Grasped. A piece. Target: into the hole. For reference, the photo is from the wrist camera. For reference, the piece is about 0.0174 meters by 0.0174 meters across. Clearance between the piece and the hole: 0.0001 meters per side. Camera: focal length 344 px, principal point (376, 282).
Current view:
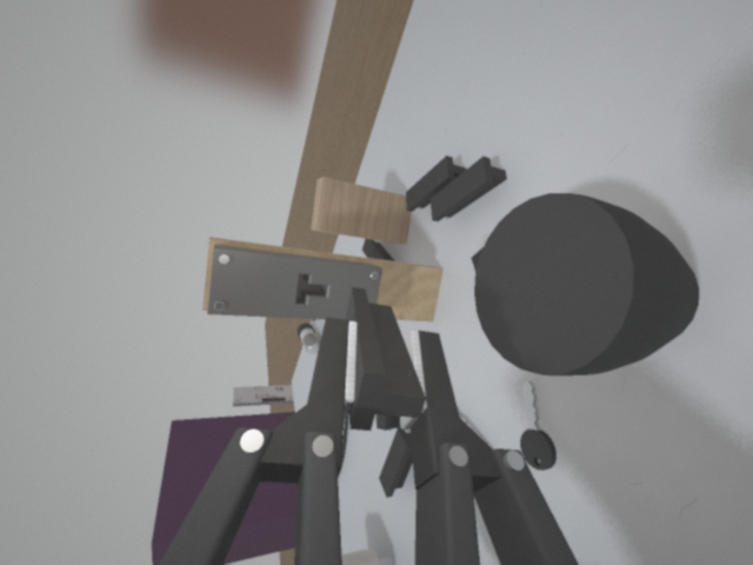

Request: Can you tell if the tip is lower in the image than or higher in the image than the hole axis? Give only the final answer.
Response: Higher
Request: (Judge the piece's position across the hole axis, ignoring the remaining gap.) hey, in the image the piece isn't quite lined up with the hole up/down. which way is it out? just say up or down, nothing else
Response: up
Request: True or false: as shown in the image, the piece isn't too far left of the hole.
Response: True
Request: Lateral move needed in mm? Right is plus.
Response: -5.0 mm
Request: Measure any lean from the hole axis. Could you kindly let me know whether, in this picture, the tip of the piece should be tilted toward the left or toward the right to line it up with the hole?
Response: The tip should be tilted toward the left.
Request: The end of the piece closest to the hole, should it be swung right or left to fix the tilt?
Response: It should be swung left.
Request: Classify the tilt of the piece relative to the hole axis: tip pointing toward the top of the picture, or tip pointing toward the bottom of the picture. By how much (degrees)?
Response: Up, 9 degrees
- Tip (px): (368, 309)
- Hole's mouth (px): (313, 290)
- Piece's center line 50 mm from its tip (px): (387, 390)
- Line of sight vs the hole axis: 18 degrees
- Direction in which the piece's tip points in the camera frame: [-0.12, -0.36, 0.93]
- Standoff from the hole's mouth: 73.3 mm
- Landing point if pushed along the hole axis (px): (321, 278)
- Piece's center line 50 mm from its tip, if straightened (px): (439, 357)
